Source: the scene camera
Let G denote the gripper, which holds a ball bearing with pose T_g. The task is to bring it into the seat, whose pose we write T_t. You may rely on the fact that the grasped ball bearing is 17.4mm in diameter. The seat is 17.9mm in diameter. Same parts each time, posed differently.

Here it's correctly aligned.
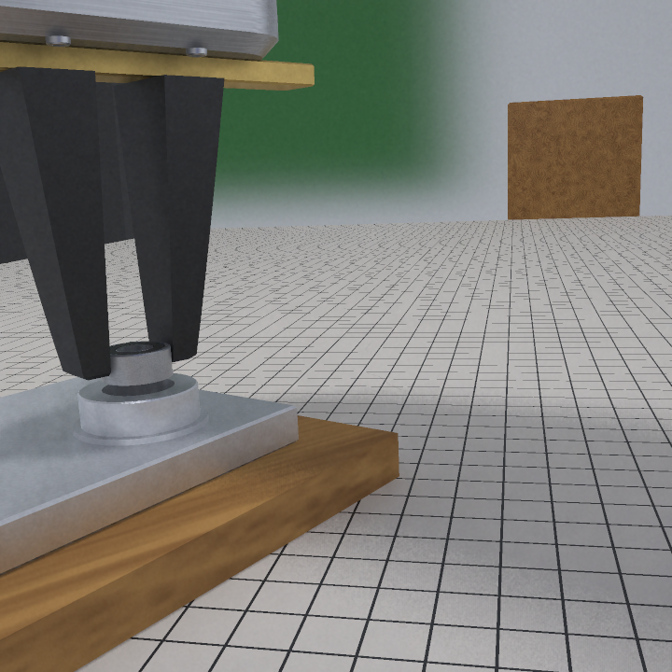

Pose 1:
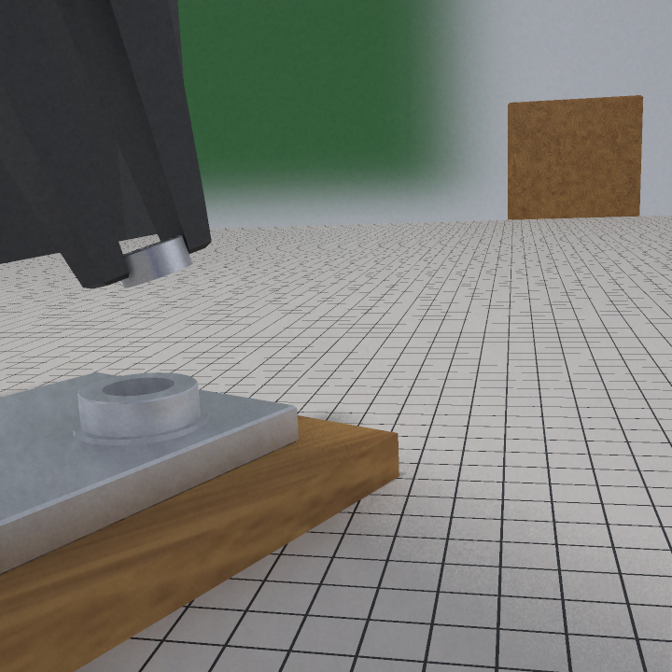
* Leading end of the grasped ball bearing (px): [158, 275]
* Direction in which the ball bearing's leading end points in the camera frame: [0.32, 0.93, 0.21]
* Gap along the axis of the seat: 0.028 m

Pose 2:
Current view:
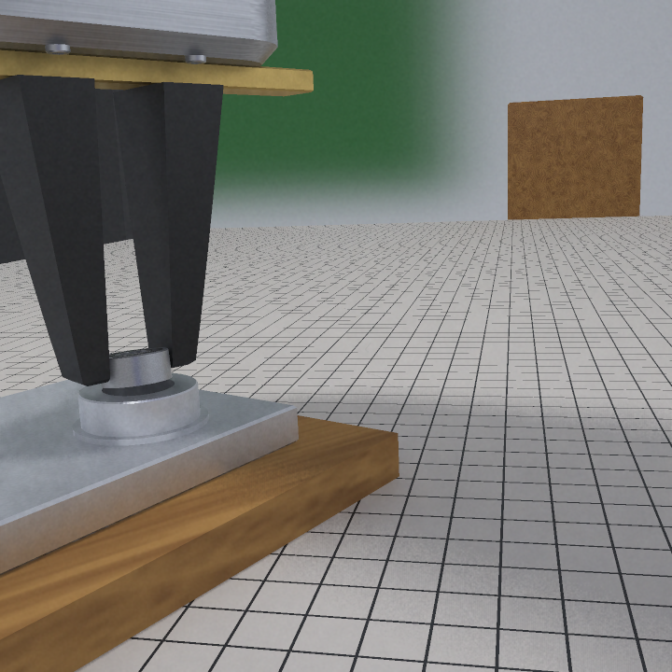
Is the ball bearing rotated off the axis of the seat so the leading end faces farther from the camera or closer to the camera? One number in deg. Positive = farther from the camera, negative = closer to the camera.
-7
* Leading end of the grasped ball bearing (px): [137, 381]
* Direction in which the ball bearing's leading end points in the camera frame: [0.11, 0.99, 0.10]
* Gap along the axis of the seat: 0.001 m

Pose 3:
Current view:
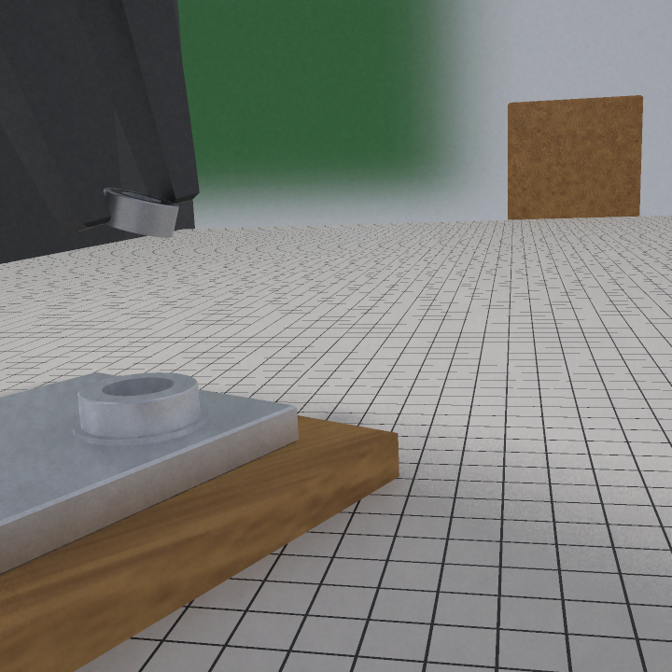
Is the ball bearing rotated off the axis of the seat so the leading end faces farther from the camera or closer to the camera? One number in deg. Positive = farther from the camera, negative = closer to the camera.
+5
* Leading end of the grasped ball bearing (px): [135, 227]
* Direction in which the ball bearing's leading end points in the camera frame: [-0.25, 0.95, 0.20]
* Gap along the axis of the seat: 0.040 m

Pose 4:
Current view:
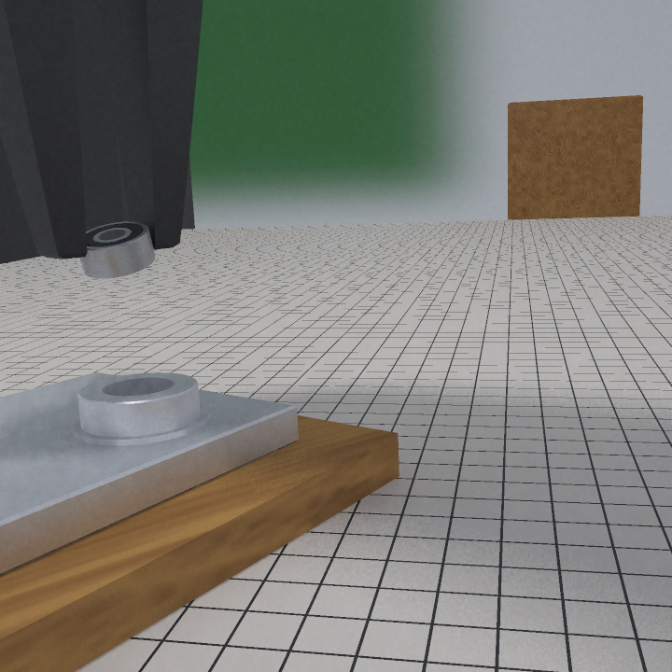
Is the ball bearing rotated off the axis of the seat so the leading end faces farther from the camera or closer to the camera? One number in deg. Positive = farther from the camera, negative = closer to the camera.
+16
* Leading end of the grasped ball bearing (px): [119, 263]
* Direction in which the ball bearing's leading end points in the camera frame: [0.10, 0.87, 0.48]
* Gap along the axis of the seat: 0.031 m

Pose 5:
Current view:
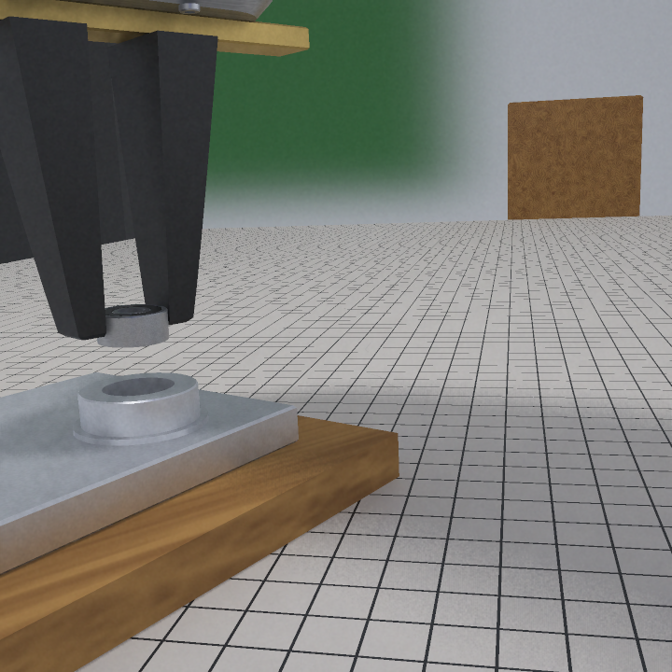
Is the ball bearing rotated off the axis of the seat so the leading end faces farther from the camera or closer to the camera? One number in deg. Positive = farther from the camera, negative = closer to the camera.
+2
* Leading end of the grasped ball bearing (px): [133, 339]
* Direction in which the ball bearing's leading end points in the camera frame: [0.02, 0.97, 0.22]
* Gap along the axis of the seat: 0.012 m

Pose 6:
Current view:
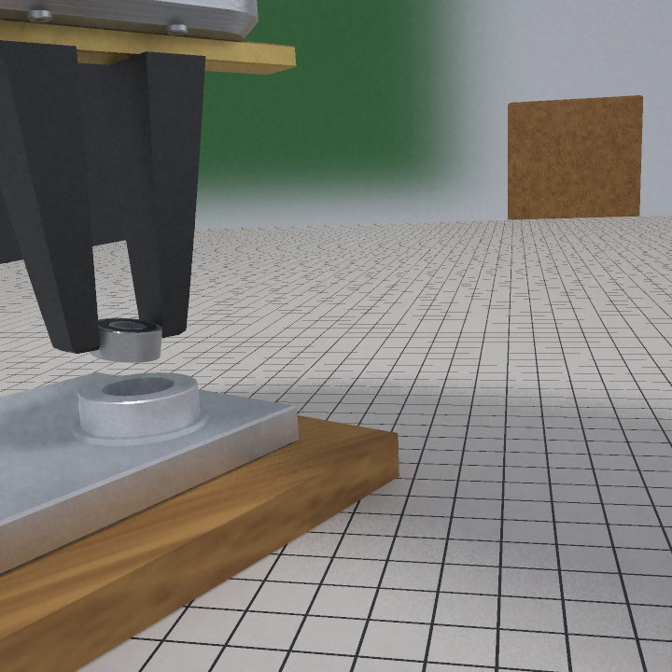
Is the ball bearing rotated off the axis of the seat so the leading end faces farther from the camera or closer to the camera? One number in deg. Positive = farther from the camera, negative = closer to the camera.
+3
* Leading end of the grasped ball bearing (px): [125, 353]
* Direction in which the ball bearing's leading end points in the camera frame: [-0.12, 0.97, 0.21]
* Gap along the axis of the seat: 0.008 m

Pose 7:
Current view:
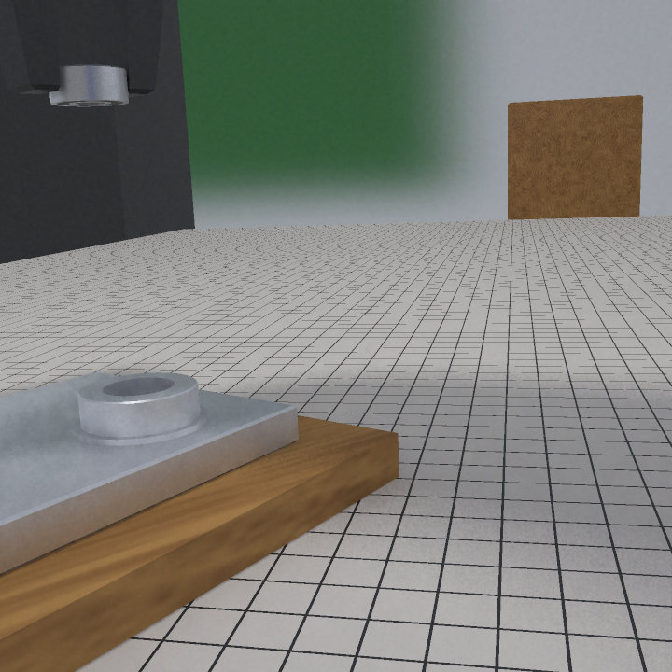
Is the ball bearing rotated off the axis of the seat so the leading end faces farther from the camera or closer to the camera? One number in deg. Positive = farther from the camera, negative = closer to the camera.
0
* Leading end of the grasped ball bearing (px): [90, 103]
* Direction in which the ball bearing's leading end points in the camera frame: [0.04, 0.98, 0.20]
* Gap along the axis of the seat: 0.069 m
